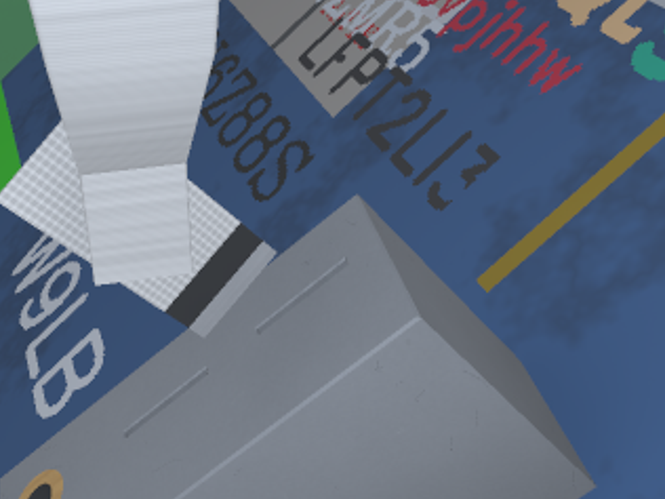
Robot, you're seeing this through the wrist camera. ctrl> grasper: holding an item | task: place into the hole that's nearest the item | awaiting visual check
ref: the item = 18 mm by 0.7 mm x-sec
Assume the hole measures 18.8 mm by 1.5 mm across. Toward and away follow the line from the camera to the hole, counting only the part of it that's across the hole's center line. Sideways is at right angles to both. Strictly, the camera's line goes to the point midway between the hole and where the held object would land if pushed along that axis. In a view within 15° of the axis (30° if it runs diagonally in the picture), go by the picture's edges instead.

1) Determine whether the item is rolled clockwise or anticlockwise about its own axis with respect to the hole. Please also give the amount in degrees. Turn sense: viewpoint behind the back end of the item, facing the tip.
Anticlockwise, 17°
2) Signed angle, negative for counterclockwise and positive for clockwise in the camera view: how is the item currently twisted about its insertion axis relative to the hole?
-17°
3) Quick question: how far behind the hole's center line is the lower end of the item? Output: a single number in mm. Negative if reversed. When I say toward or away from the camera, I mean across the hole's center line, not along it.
+3
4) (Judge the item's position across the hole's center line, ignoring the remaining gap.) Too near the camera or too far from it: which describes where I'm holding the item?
Too far from it.
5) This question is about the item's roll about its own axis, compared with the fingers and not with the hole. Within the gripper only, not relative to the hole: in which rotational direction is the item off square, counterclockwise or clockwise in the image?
Counterclockwise
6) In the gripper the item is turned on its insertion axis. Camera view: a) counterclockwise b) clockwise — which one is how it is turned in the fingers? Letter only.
a
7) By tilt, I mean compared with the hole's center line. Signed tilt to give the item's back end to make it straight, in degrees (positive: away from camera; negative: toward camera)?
+10°
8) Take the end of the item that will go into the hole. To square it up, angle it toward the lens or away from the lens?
Toward the lens
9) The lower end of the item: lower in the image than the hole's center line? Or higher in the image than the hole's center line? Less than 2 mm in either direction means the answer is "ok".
Lower
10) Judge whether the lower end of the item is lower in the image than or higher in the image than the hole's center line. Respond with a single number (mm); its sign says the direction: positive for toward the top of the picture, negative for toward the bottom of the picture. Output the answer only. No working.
-6
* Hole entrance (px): (300, 296)
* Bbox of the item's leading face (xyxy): [202, 251, 276, 337]
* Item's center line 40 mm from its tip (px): (65, 165)
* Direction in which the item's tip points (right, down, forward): [0.54, 0.45, 0.71]
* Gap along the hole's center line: 7 mm
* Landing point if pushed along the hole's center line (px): (267, 317)
